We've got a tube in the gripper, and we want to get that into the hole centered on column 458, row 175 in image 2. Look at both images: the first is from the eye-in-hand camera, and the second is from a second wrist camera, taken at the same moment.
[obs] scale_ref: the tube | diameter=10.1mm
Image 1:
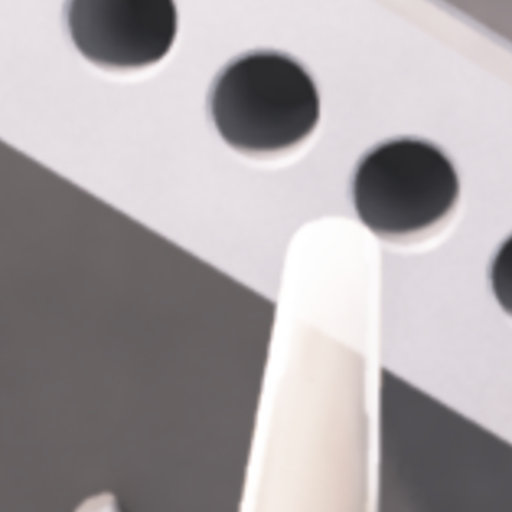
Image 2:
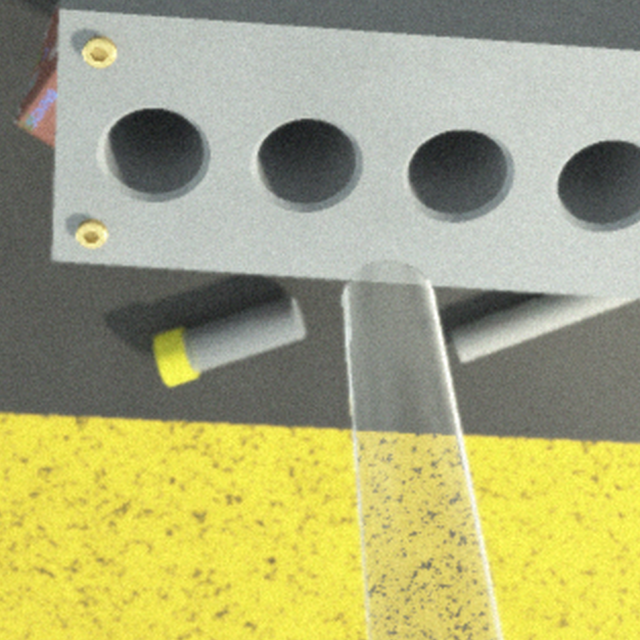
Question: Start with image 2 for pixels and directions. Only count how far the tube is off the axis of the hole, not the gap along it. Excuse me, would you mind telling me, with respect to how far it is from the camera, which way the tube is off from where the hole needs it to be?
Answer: Too near the camera
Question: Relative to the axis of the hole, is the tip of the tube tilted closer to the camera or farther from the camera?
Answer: farther
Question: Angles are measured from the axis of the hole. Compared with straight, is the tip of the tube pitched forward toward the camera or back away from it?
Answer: The tip is pitched back away from the camera.
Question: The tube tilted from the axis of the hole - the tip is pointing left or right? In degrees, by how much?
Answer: 1 degree right
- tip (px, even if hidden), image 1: (335, 259)
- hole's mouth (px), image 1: (265, 108)
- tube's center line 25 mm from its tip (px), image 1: (325, 352)
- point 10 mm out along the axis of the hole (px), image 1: (258, 121)
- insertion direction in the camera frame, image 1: [0.00, -0.16, 0.99]
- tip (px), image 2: (387, 294)
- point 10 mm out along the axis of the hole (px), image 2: (471, 217)
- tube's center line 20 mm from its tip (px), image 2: (403, 411)
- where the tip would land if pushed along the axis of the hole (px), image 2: (357, 142)
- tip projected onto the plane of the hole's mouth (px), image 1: (345, 195)
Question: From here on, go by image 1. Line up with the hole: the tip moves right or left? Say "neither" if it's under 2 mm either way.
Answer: left
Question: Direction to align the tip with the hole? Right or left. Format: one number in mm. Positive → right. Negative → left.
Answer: -10
